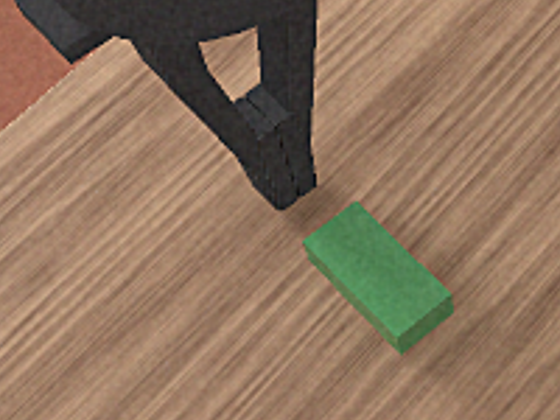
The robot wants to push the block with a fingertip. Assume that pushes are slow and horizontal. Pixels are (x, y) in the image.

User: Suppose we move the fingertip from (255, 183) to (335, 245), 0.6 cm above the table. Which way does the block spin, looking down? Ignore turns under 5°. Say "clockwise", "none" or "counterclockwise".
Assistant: none
